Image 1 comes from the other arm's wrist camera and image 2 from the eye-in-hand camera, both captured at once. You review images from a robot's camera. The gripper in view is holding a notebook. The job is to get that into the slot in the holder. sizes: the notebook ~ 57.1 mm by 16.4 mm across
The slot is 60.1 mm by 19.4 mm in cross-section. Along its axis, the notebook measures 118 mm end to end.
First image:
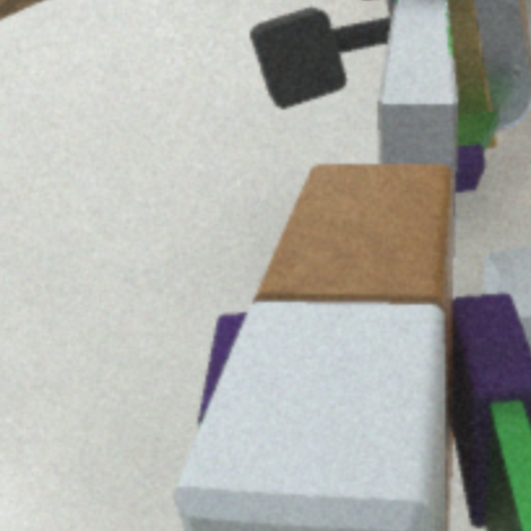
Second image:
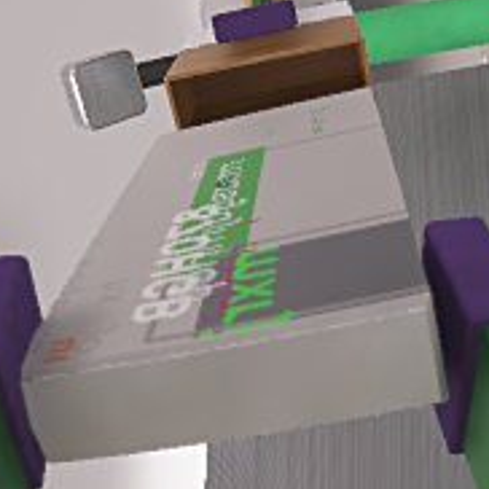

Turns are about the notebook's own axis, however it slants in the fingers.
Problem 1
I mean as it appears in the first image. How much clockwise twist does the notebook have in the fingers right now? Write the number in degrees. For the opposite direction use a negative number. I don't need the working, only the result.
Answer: 11
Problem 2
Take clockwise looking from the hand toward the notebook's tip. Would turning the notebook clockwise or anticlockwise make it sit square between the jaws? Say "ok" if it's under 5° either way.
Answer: Clockwise
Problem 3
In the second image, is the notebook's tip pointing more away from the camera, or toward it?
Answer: Away
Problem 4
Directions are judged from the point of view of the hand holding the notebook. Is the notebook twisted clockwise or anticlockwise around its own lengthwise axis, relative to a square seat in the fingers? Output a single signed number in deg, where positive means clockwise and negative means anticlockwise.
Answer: -11
